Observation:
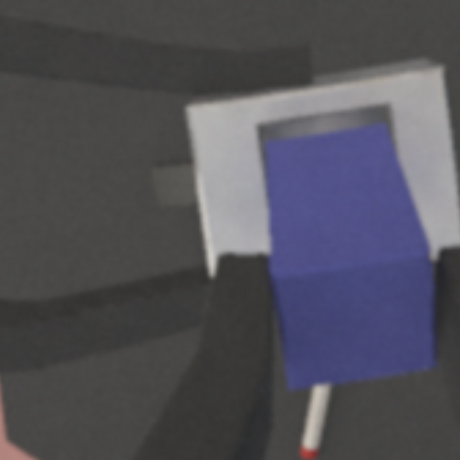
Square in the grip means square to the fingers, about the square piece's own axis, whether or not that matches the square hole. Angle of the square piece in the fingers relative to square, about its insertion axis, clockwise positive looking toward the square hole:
-9°

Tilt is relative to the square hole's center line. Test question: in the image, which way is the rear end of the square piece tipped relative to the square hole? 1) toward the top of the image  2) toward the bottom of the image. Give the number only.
2

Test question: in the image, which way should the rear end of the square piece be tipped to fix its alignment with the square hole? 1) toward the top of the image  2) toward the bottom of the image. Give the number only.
1

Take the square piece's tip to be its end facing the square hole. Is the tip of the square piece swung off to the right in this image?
No.
